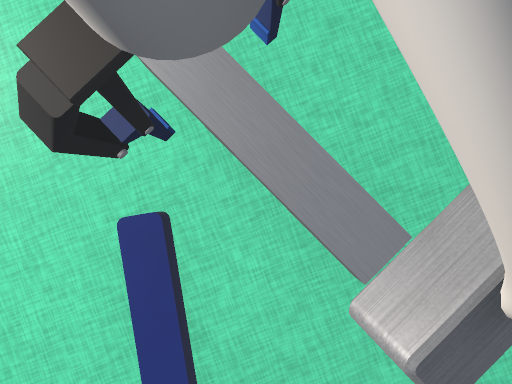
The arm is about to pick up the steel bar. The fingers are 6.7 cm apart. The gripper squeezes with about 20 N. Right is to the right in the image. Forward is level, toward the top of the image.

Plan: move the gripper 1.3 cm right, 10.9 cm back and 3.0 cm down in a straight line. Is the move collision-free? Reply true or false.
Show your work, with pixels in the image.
Path of the gripper's tip: (213, 79) to (239, 273)
Height above the table: 4.0 cm to 0.9 cm
After 5.7 cm, a finger hits the steel bar at (263, 132).
Answer: false
